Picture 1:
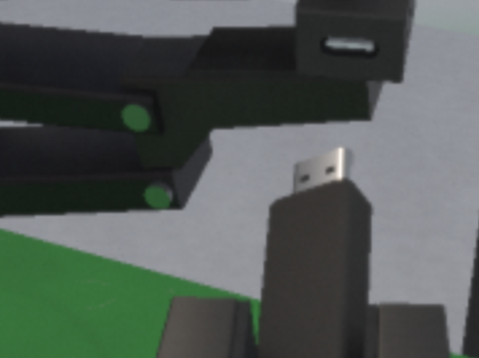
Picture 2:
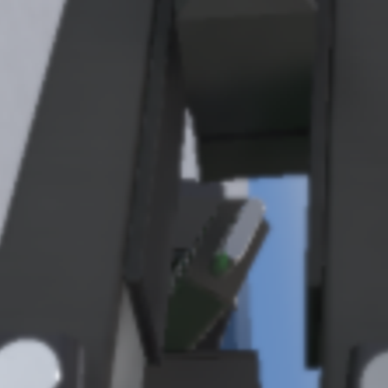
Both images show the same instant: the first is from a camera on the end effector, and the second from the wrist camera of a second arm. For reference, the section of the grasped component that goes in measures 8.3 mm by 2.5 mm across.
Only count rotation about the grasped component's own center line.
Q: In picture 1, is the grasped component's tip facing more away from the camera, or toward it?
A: away

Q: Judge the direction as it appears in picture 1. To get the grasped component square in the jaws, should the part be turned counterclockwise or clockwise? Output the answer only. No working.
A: clockwise

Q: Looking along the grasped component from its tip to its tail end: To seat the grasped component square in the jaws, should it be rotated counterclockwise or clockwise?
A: counterclockwise

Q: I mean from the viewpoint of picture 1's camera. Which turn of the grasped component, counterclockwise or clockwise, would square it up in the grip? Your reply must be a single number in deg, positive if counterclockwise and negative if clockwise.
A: -28

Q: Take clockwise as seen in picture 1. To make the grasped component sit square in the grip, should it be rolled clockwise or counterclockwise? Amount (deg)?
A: clockwise, 28°
